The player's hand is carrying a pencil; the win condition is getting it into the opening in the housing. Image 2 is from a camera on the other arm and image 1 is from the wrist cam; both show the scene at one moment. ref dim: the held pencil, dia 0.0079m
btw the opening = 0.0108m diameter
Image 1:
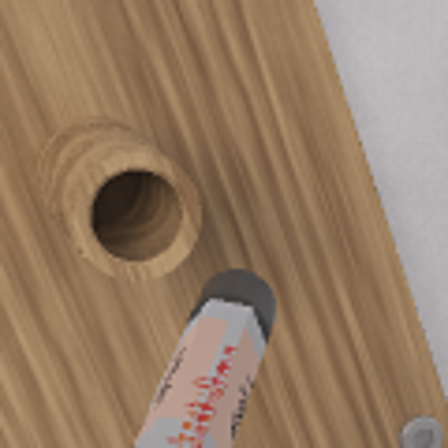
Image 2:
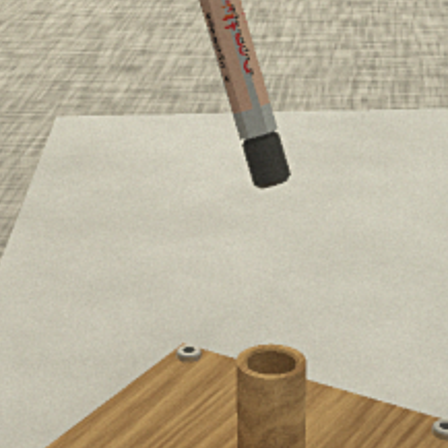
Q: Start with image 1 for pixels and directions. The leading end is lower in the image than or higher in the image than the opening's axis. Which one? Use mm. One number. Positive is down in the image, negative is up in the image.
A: 0.3
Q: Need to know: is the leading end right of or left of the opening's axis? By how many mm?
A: 0.9 mm right
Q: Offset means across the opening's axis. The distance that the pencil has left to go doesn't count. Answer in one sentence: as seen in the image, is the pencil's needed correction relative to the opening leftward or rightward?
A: Its needed correction is leftward.
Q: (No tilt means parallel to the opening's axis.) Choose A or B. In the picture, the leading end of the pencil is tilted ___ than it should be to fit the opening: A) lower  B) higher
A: B
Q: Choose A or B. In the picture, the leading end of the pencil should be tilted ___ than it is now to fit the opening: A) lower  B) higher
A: A
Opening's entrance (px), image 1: (138, 217)
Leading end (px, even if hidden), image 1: (238, 304)
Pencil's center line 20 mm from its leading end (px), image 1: (213, 368)
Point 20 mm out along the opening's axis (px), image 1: (178, 255)
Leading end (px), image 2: (273, 184)
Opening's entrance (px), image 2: (271, 361)
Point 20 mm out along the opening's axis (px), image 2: (271, 277)
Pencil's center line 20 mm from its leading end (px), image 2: (245, 89)
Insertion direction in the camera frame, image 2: [0.04, 0.91, 0.42]
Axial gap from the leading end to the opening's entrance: 41.3 mm
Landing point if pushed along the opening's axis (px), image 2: (273, 363)
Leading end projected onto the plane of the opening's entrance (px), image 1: (146, 218)
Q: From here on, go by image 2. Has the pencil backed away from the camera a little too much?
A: No
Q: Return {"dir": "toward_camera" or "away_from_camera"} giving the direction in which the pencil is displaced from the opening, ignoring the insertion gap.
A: {"dir": "toward_camera"}
